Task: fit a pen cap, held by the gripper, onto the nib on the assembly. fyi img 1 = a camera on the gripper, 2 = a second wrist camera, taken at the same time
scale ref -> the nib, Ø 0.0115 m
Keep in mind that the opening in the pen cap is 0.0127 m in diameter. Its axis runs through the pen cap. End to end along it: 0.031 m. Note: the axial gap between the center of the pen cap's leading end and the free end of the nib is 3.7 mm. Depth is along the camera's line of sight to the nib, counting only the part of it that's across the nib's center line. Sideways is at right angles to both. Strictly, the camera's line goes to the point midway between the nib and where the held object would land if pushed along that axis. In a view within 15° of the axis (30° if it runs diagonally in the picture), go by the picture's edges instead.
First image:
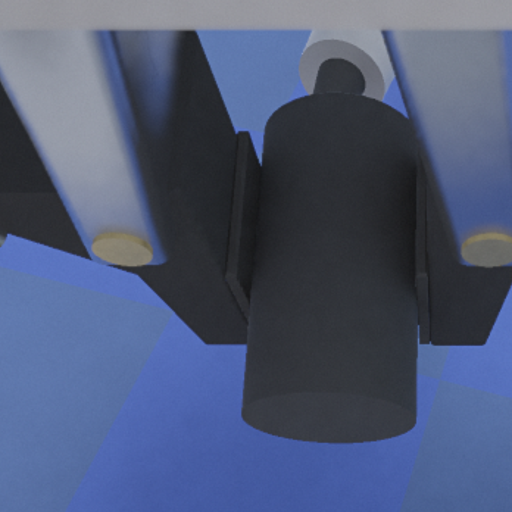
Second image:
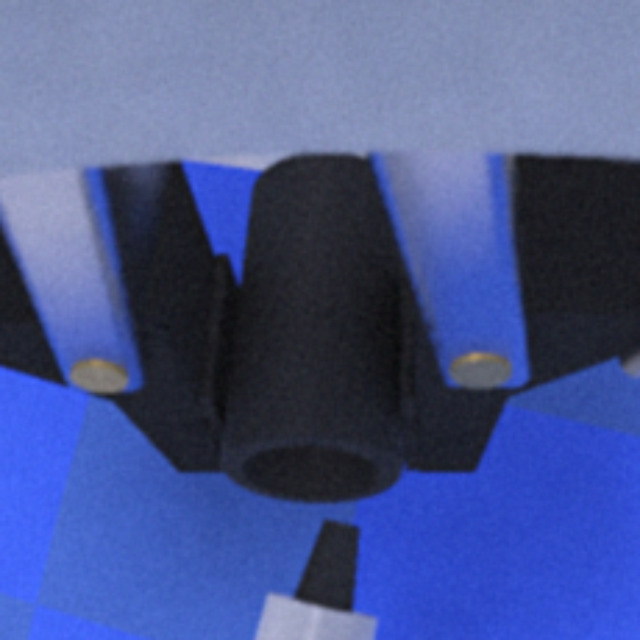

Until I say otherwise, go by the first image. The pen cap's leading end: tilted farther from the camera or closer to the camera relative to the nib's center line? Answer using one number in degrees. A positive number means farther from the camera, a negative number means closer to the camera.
-9
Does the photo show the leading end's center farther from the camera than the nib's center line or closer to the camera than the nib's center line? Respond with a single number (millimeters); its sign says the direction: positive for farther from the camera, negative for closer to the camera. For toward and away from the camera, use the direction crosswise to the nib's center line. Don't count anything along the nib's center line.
-2.6
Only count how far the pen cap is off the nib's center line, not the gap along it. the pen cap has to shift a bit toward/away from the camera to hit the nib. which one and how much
away, 2.6 mm
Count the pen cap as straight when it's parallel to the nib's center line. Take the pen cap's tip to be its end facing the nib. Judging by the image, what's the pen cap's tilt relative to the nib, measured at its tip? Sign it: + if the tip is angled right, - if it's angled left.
-18°
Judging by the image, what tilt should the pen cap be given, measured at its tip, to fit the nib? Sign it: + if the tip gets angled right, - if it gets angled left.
18°
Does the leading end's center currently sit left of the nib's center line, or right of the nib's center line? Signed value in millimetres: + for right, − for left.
2.8
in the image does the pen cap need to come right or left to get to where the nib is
left
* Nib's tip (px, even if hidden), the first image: (321, 122)
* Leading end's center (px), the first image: (342, 140)
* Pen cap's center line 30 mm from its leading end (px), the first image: (330, 408)
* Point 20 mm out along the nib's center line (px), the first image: (260, 252)
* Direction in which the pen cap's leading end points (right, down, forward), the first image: [0.01, -0.95, 0.32]
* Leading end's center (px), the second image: (311, 473)
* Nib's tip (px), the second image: (342, 523)
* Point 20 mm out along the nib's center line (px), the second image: (392, 317)
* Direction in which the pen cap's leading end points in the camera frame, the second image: [-0.01, 0.95, -0.32]
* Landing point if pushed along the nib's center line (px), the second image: (302, 513)
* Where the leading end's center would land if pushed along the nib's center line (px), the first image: (352, 118)
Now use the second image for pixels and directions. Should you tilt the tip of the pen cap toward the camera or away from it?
away
